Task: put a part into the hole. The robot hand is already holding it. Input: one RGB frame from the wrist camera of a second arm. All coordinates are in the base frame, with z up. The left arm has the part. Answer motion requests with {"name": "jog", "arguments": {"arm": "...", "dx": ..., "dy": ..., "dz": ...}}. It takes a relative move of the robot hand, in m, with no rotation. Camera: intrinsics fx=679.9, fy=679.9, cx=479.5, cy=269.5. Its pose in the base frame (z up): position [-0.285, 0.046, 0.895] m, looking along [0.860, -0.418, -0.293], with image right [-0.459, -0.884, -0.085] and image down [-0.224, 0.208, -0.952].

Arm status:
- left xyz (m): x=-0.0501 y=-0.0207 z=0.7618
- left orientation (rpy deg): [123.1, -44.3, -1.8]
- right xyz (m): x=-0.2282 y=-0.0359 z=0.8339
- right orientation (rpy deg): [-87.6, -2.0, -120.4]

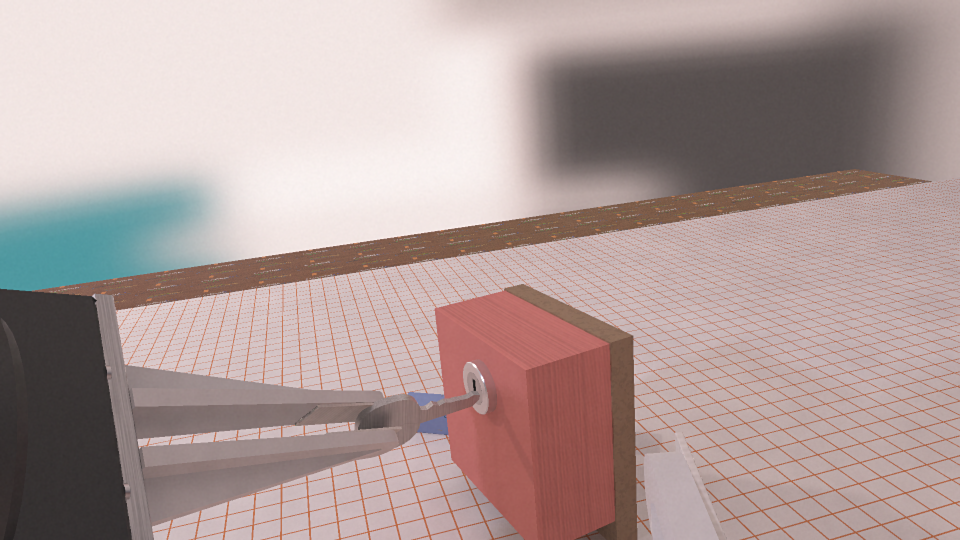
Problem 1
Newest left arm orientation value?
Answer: [123.1, -44.3, -1.8]

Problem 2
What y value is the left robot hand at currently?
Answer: -0.0207
